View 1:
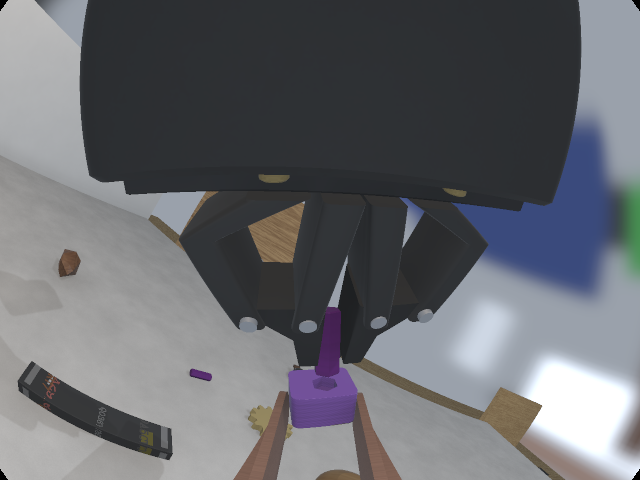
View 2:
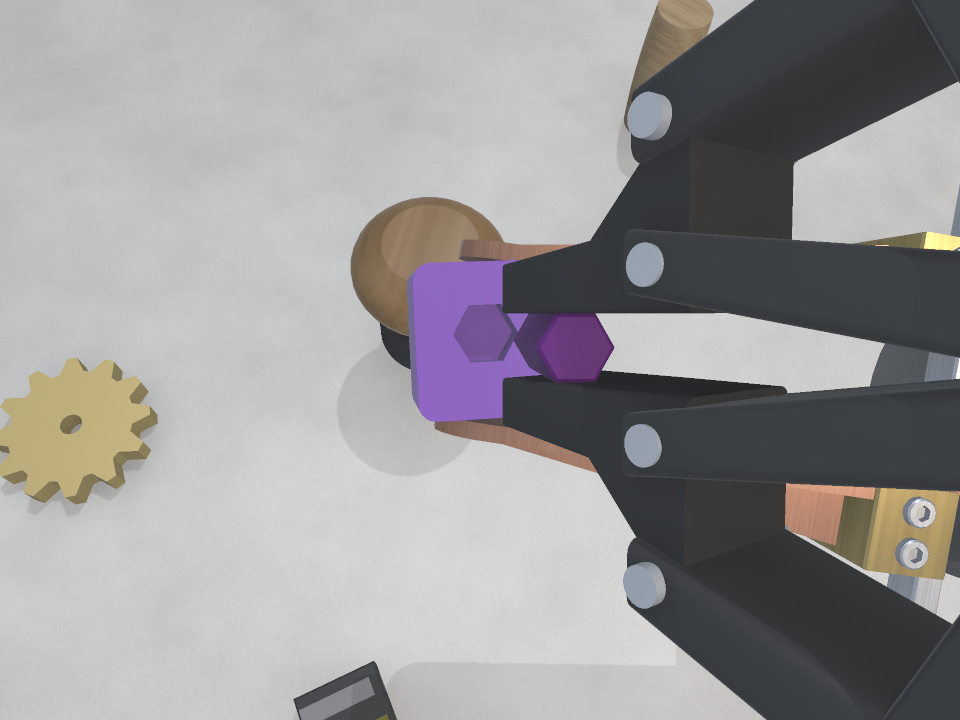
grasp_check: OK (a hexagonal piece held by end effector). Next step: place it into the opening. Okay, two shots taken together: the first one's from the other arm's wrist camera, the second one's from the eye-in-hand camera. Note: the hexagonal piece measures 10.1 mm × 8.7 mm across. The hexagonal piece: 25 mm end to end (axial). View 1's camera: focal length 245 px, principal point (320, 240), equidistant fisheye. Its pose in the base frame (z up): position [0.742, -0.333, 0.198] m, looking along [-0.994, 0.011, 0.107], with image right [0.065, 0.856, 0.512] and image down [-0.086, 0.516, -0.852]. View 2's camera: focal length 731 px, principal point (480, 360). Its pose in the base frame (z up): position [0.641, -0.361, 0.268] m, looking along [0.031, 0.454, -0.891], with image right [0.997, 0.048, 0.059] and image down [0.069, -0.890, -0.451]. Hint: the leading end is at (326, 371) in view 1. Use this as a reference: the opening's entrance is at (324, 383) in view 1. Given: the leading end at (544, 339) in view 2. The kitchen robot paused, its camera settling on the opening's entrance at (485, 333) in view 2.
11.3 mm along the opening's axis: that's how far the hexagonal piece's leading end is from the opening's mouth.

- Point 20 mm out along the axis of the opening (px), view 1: (326, 343)
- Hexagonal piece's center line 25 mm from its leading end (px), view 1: (327, 310)
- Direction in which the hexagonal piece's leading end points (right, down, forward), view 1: [-0.01, 1.00, -0.04]
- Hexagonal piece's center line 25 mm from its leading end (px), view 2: (575, 347)
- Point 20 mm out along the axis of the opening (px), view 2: (508, 336)
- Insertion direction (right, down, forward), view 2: [-0.15, -0.06, 0.99]
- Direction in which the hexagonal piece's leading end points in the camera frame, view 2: [-0.07, -0.07, 1.00]
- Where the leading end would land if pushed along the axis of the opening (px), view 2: (528, 337)
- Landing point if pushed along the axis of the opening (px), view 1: (325, 394)
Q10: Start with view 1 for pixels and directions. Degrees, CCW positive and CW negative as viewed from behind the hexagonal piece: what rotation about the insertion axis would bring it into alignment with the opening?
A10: 2°
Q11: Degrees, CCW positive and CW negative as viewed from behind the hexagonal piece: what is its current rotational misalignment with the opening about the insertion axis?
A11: -2°
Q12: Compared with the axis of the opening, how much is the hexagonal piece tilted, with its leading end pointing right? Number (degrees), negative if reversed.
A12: 1
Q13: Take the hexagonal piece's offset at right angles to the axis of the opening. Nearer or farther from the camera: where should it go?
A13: farther
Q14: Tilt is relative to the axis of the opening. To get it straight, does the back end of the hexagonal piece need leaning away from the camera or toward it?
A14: Toward the camera
